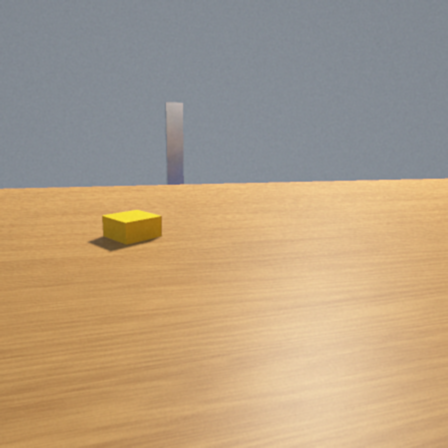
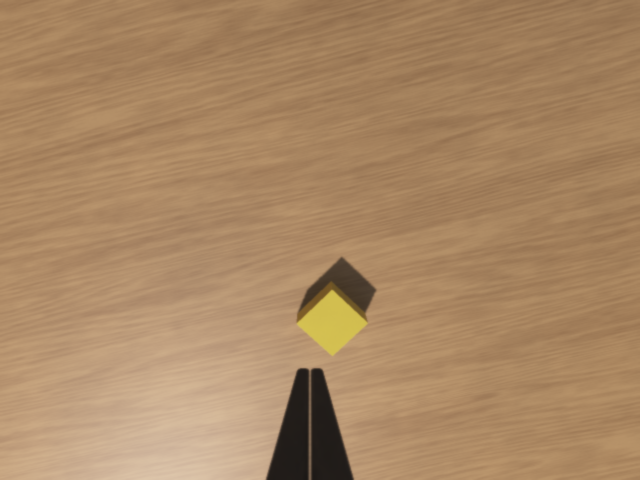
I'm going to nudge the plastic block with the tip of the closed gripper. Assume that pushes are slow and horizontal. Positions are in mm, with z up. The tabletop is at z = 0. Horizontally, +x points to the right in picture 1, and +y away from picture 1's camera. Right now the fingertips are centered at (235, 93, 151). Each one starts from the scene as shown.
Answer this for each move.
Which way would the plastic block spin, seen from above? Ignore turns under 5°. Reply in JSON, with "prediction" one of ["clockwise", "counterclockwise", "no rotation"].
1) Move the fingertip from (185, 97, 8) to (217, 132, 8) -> {"prediction": "no rotation"}
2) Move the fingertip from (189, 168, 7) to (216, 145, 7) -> {"prediction": "no rotation"}
